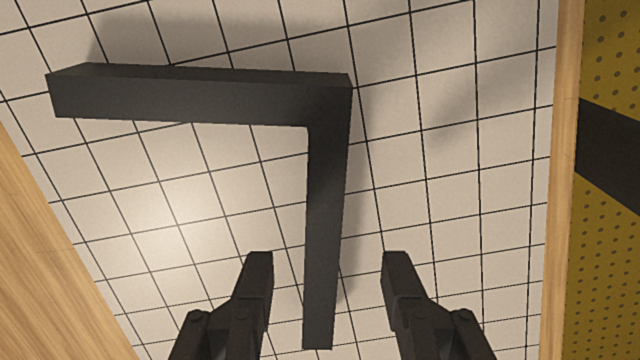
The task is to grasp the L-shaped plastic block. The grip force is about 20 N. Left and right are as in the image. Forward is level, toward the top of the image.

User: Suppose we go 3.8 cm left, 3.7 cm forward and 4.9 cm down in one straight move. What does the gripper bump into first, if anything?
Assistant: The L-shaped plastic block
